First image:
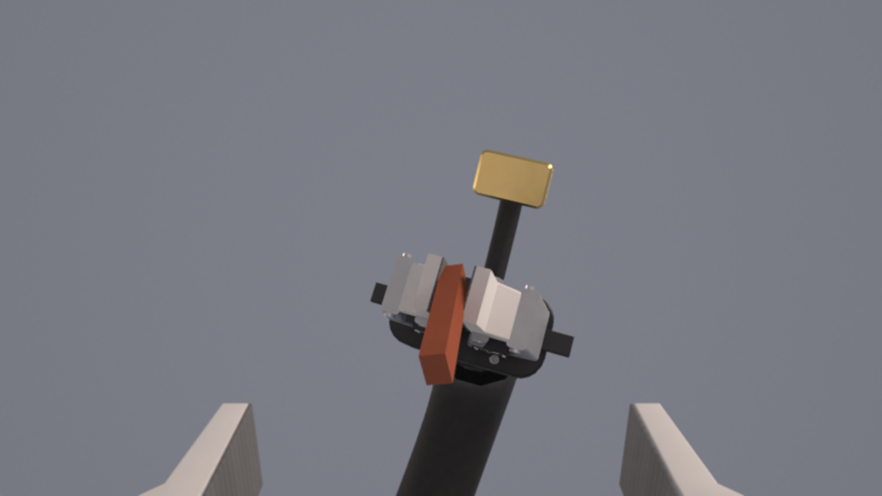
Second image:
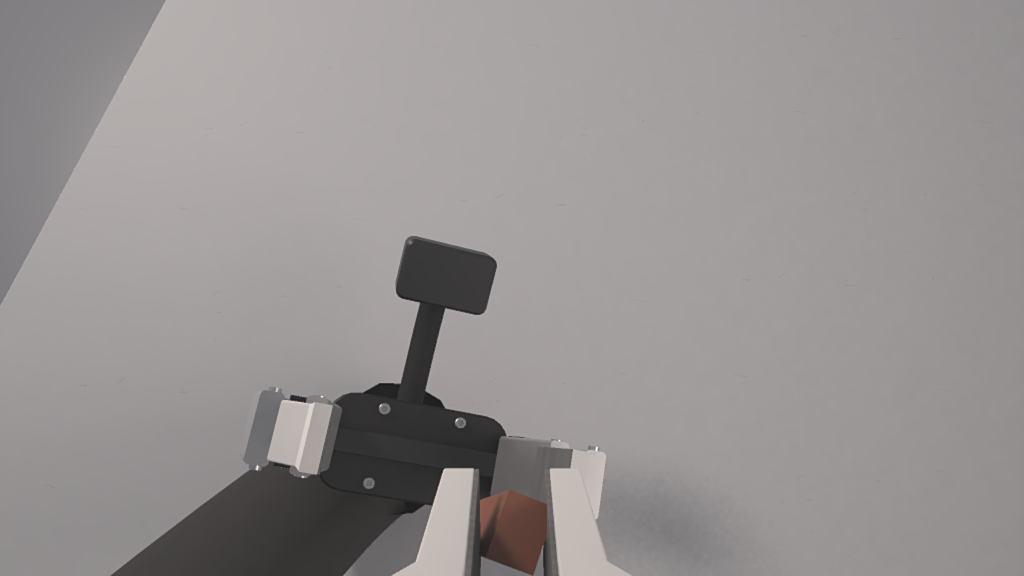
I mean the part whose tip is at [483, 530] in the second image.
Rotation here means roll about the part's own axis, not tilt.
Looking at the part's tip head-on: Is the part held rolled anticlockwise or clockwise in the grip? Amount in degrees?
20° anticlockwise
